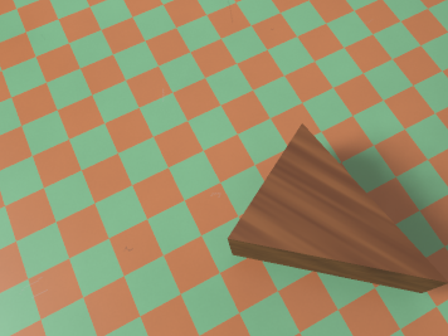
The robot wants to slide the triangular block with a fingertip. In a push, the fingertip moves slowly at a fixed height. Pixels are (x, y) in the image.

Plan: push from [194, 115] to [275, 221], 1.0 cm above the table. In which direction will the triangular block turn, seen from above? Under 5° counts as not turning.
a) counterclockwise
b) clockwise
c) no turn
a
